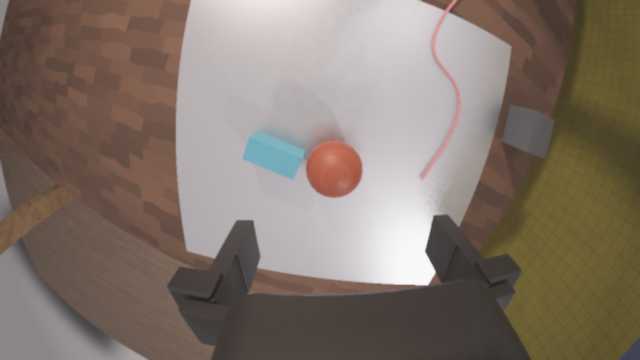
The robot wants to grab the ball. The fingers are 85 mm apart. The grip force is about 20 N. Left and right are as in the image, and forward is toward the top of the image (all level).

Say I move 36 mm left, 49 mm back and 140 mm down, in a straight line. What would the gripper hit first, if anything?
The ball
